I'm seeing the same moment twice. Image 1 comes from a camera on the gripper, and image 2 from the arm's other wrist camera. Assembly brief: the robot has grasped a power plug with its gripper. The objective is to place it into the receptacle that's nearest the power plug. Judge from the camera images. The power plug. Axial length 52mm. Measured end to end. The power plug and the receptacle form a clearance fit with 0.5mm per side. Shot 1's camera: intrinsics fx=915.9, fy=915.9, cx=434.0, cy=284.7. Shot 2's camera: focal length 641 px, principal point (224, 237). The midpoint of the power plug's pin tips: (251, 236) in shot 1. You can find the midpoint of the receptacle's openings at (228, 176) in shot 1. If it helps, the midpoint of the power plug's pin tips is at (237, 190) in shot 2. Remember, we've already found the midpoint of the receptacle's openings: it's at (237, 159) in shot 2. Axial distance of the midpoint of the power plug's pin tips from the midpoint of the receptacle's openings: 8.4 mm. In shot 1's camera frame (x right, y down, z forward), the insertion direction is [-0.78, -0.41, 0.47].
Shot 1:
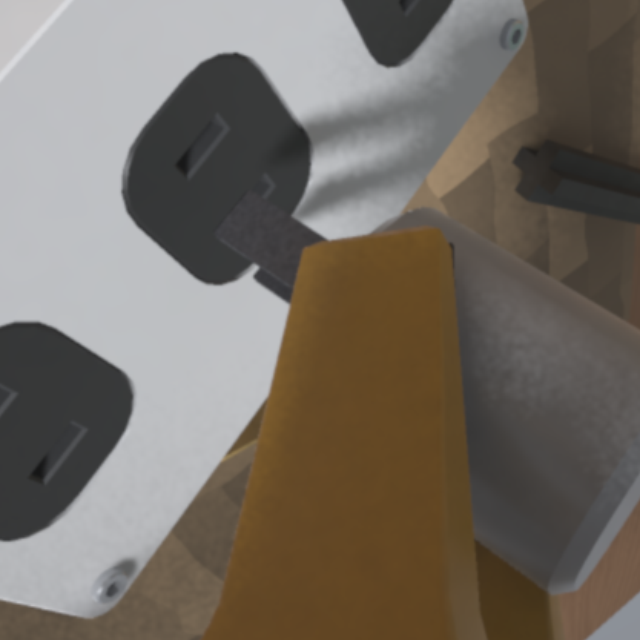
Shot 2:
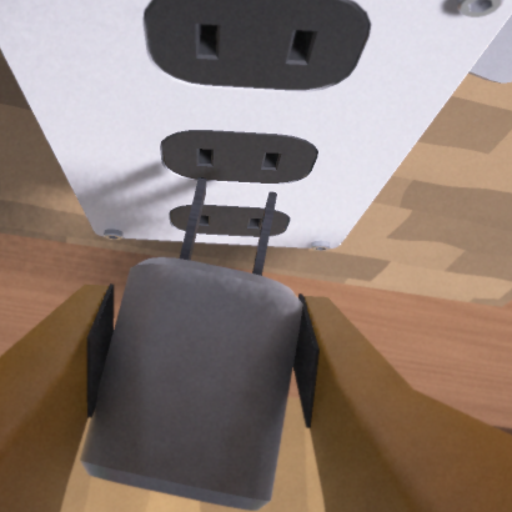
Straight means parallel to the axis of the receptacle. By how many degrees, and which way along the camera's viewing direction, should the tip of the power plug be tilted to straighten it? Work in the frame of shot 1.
8° away from the camera

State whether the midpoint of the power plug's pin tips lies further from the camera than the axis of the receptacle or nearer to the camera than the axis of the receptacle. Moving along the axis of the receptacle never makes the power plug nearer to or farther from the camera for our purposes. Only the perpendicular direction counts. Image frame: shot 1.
Nearer

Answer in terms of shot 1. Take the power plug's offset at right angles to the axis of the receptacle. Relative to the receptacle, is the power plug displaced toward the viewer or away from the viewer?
Toward the viewer

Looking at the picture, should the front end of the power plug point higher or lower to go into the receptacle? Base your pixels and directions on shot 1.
lower

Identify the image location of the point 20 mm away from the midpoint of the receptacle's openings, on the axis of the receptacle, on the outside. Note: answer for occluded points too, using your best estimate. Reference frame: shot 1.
(349, 239)

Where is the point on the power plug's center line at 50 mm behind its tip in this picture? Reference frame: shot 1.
(622, 484)

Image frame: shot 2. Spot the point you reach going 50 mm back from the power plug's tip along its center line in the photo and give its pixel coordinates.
(175, 481)

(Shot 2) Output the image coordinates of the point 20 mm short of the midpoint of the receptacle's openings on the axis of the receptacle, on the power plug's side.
(233, 260)

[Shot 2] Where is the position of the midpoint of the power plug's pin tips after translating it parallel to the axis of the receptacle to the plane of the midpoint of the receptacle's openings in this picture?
(238, 148)

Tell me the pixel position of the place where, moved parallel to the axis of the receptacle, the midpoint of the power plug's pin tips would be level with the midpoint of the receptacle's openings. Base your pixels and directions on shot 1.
(203, 209)

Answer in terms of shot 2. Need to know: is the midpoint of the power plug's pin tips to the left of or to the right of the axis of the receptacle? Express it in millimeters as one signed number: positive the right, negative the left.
0.1
